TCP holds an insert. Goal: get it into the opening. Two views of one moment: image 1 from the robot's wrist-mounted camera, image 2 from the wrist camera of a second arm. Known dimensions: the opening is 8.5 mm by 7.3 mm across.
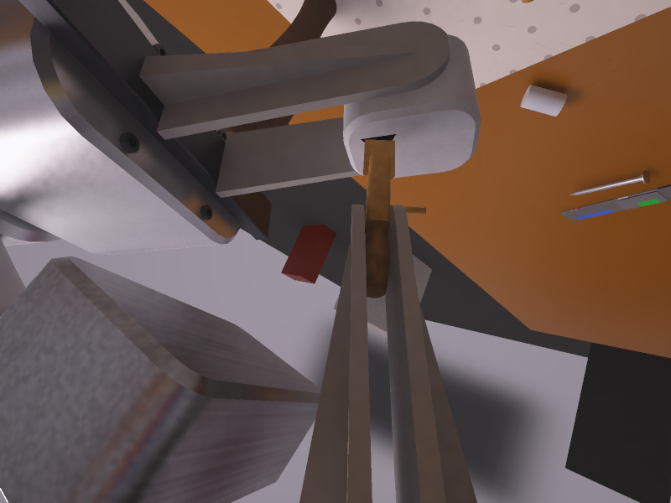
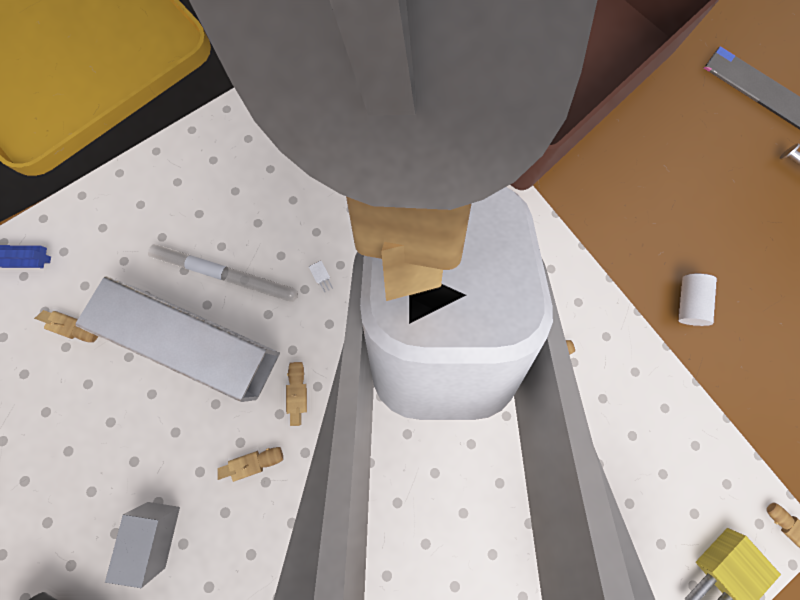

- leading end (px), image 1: (379, 145)
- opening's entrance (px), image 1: (379, 143)
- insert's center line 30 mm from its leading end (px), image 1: (375, 264)
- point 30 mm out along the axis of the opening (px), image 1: (382, 256)
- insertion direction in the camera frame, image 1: [0.03, -0.91, 0.42]
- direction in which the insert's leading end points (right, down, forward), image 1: [0.08, -0.91, 0.40]
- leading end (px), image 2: (408, 281)
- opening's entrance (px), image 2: (428, 295)
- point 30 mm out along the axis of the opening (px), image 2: (444, 46)
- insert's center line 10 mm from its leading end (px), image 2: (408, 227)
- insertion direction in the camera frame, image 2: [0.02, 0.55, 0.83]
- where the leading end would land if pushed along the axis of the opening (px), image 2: (408, 294)
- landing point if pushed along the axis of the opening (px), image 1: (379, 136)
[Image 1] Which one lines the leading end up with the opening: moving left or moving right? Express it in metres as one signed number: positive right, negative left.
0.0001
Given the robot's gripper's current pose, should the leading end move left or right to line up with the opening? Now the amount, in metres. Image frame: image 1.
right, 0.0001 m
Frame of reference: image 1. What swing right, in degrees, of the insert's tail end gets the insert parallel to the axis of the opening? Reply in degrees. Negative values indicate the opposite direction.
3
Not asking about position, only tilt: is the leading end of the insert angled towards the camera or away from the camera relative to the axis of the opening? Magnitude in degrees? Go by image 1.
0 deg
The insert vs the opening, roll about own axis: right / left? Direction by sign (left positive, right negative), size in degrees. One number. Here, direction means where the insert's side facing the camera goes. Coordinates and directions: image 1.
-13
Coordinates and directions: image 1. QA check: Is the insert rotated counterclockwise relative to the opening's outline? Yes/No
No
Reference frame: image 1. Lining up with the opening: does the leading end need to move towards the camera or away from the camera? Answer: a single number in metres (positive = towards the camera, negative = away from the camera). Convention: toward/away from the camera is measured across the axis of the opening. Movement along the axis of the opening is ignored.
-0.0025
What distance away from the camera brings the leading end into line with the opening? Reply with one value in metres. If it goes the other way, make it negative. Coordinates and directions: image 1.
0.0025
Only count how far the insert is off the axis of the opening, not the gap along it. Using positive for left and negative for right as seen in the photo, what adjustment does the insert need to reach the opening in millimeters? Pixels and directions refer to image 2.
-2.5 mm
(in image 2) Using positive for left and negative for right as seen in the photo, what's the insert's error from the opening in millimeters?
+2.5 mm
